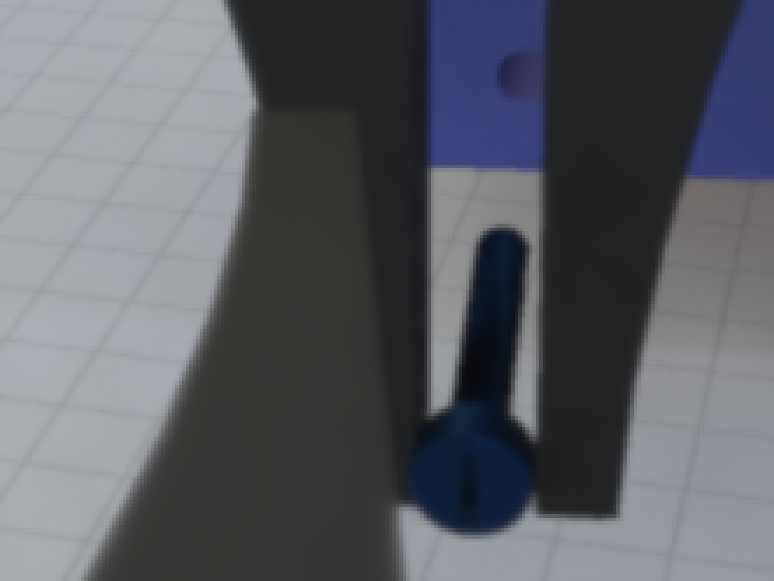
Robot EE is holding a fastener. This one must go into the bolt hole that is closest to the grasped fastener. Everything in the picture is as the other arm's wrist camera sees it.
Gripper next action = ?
It's lined up and straight, so guide it straight in.
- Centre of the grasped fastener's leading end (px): (502, 248)
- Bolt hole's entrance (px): (526, 77)
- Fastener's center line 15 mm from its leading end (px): (487, 362)
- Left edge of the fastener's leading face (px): (475, 244)
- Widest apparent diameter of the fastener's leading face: 55 px
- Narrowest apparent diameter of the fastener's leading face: 46 px
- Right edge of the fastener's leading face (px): (530, 251)
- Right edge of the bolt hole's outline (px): (555, 81)
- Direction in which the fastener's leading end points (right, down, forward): [0.17, -0.50, 0.85]
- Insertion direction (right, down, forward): [0.17, -0.49, 0.85]
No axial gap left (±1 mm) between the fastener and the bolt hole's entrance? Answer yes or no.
No
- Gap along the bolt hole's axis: 28.4 mm
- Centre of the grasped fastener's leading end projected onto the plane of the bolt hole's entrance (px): (525, 77)
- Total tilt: 0°
